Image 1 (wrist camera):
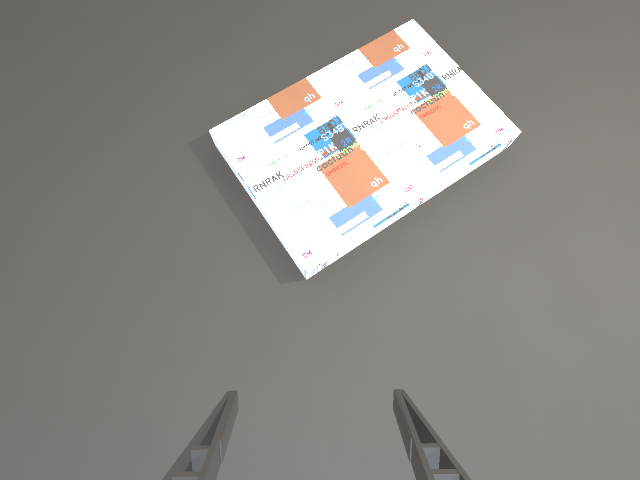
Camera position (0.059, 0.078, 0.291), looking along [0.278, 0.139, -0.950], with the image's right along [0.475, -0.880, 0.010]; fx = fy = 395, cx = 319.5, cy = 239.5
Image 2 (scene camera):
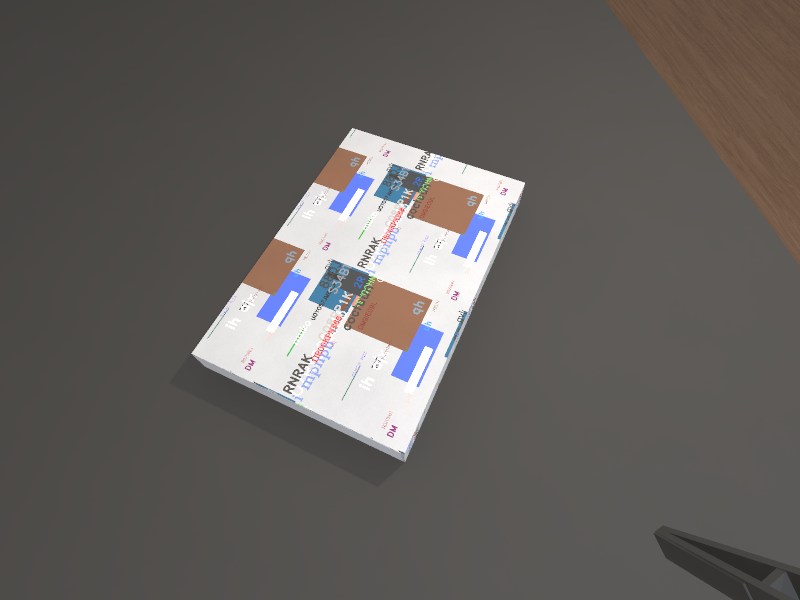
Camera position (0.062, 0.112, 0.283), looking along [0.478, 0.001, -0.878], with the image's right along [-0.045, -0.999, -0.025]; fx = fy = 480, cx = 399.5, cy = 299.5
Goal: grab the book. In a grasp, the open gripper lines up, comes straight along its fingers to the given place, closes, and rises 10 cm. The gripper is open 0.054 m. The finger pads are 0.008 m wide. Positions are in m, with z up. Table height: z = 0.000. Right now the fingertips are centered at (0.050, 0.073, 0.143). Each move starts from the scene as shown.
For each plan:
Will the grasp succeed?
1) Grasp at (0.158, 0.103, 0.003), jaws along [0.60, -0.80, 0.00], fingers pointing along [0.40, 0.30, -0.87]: No
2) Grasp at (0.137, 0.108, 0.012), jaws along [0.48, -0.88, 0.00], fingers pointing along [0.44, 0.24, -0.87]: No
